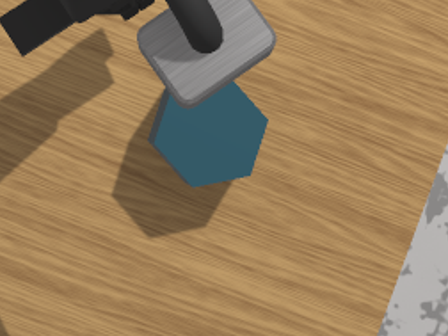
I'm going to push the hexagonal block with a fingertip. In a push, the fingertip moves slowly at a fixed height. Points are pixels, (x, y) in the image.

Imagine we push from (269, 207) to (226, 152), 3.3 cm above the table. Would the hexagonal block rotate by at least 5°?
No.
